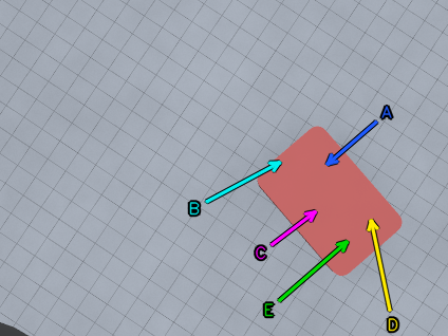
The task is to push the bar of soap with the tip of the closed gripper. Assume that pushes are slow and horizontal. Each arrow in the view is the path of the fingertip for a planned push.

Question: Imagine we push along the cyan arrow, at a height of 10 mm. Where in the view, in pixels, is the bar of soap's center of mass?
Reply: (328, 201)

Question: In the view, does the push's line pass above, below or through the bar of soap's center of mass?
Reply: Above it

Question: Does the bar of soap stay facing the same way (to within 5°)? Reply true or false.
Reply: false
